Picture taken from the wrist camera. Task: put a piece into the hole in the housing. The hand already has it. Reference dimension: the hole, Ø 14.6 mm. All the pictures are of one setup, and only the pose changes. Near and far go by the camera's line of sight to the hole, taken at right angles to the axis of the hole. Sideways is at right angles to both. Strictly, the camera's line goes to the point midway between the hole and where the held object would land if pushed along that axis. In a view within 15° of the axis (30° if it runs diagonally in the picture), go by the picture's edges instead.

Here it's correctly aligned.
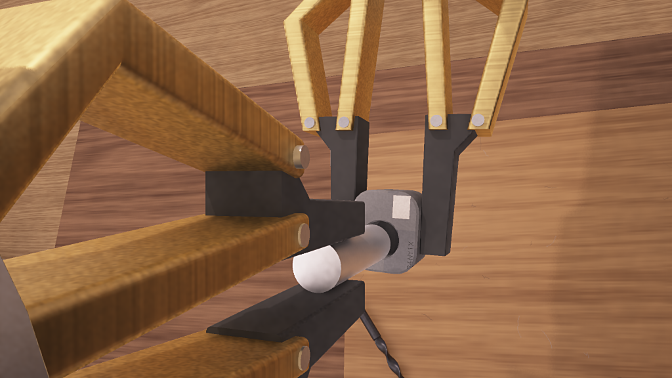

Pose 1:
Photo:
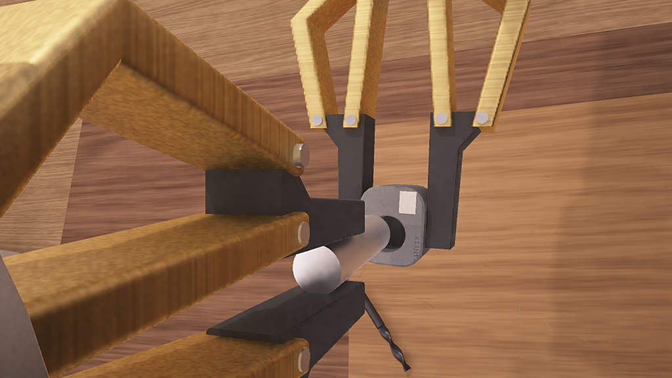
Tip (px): (371, 233)
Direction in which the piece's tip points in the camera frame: [0.34, -0.10, 0.93]

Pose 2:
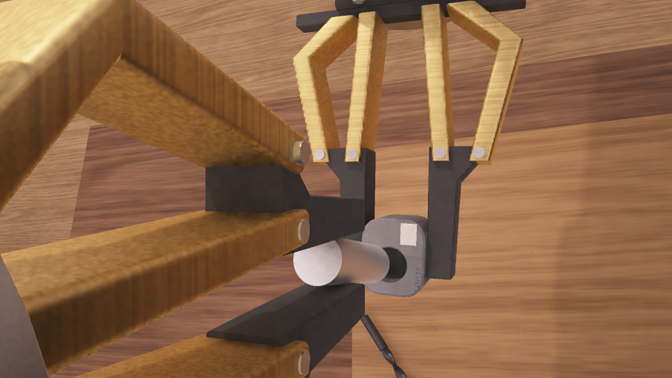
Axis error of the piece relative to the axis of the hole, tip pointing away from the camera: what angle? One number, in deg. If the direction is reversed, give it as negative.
6
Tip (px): (371, 263)
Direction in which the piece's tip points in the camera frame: [0.34, 0.17, 0.93]

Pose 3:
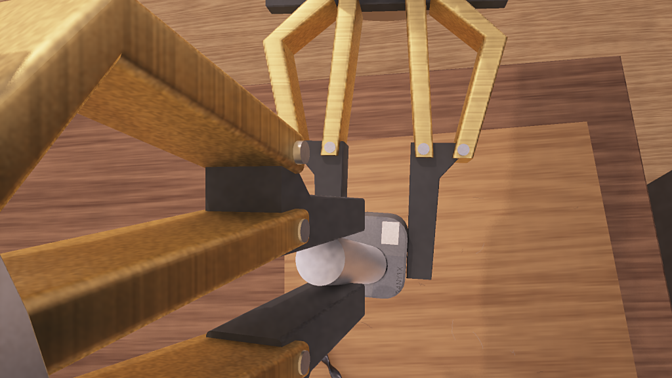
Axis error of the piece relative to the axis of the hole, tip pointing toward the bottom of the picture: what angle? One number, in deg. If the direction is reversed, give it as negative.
11
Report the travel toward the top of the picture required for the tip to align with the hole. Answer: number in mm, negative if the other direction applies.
-2.5
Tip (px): (367, 264)
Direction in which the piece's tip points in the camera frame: [0.30, 0.17, 0.94]

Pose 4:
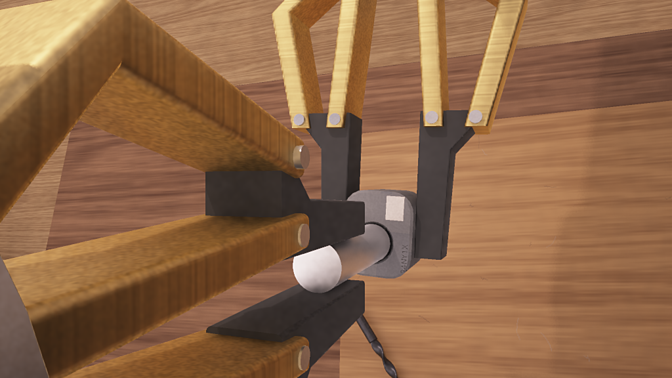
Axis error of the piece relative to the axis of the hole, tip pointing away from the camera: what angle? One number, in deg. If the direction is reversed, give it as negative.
0
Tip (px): (371, 242)
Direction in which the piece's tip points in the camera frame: [0.34, -0.02, 0.94]

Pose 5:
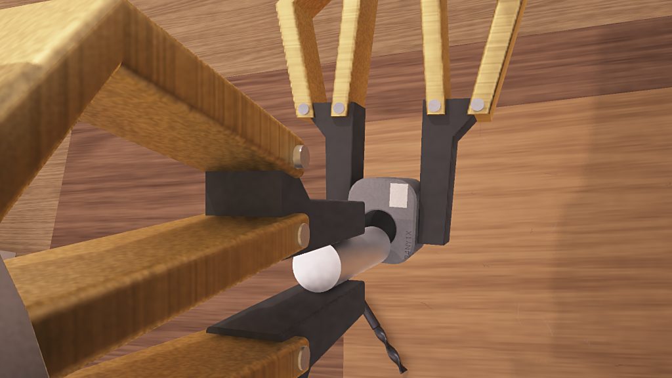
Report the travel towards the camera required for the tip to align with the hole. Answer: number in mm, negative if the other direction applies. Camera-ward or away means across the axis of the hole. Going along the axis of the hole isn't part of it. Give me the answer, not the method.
2.5
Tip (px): (372, 245)
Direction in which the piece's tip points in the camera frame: [0.35, 0.01, 0.94]

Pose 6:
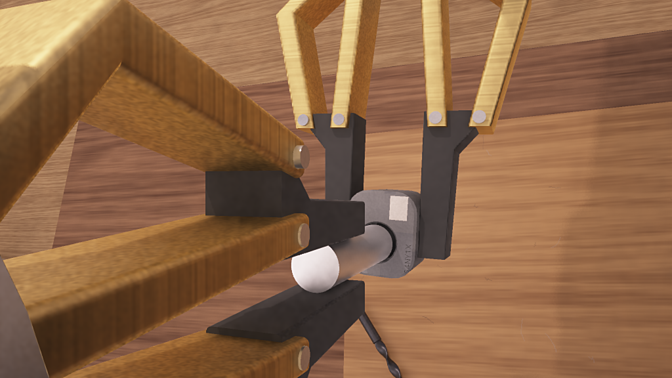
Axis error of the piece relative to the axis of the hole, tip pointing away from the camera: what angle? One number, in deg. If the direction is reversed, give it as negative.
-1
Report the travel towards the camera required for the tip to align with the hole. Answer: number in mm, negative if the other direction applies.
0.1
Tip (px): (374, 243)
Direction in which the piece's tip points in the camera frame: [0.37, -0.01, 0.93]

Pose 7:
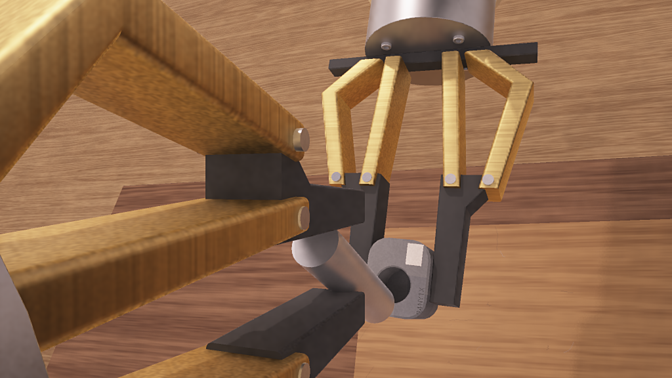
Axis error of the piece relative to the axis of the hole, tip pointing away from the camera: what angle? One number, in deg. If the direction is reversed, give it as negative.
-4
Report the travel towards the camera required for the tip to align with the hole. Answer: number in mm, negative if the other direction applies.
-2.3
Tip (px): (375, 303)
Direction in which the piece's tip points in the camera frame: [0.38, 0.50, 0.78]
